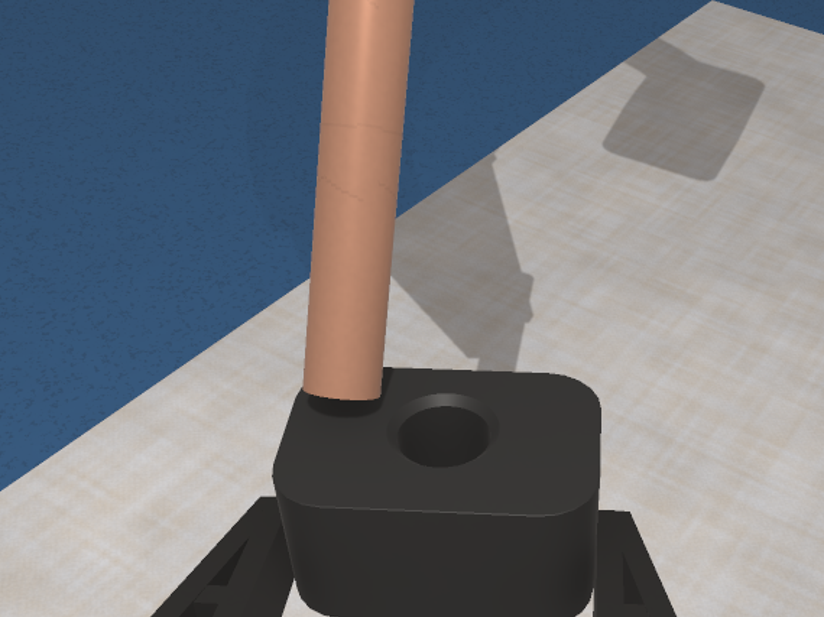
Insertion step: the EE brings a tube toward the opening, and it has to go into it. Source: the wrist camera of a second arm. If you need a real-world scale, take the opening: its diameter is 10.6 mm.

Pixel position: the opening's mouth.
(443, 429)
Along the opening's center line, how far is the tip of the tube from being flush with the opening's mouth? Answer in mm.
2.3 mm
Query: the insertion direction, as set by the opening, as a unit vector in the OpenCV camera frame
[0.00, 0.72, 0.69]
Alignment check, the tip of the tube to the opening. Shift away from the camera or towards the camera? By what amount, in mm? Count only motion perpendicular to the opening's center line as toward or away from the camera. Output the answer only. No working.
towards, 5.5 mm
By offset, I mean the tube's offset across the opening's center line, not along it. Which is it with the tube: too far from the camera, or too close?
Too far from the camera, 5.5 mm.
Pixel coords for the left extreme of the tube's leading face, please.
(302, 388)
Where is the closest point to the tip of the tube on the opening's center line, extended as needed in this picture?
(442, 413)
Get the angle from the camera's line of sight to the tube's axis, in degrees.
80°
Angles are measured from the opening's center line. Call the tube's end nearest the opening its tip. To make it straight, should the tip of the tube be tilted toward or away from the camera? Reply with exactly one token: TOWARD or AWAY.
AWAY
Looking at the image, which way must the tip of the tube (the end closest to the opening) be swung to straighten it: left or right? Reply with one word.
right
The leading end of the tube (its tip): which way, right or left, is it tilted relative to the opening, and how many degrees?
Left, 11°
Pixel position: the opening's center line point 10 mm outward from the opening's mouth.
(438, 357)
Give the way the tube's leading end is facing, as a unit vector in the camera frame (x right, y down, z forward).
[-0.12, 0.96, 0.24]
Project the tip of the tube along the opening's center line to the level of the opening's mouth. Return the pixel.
(344, 408)
